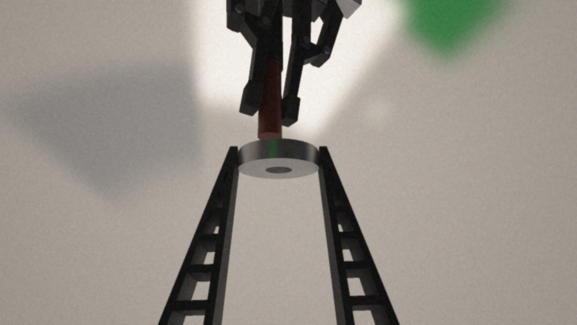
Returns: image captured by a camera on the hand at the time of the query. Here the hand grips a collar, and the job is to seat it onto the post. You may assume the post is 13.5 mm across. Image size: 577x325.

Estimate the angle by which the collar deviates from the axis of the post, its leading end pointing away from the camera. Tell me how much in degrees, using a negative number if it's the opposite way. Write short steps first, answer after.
If it were straight, the collar would be seen about 71° from end-on
It's seen about 71° from end-on
Its back end leans 71 - 71 = 0°
=> 0
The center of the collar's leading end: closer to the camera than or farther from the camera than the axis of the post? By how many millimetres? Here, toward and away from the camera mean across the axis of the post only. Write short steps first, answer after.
Leading end at [278, 152], post at [269, 137]
Gap along the axis ≈ 8.8 mm
Pushed straight on, it lands at [278, 137]
Its miss has a component of 0.4 px farther from the camera
Scale that way ≈ 0.69 px/mm
Offset = 0.4 / 0.69 = 0.6 mm
=> farther, 0.6 mm
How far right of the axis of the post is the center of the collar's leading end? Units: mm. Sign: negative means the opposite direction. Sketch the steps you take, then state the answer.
Leading end at [278, 152], post at [269, 137]
Gap along the axis ≈ 8.8 mm
Pushed straight on, it lands at [278, 137]
Its miss has a component of 8.7 px right
Scale that way ≈ 1.82 px/mm
Offset = 8.7 / 1.82 = 4.8 mm
=> 4.8
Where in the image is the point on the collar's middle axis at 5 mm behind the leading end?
[278, 161]
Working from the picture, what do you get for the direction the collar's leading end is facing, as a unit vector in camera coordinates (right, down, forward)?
[-0.02, -0.96, 0.28]
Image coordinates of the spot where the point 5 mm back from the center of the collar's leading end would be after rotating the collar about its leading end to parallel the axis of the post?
[278, 161]
